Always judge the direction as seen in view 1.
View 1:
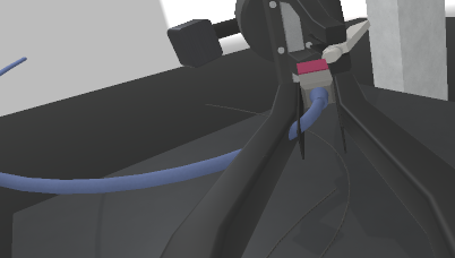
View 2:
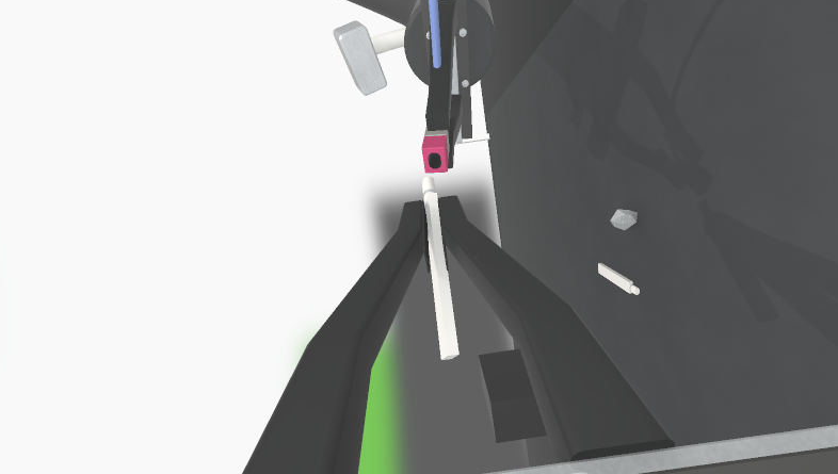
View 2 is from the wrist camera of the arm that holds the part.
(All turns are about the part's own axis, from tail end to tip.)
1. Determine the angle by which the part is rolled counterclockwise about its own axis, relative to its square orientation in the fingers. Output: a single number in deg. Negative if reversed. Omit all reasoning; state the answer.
14
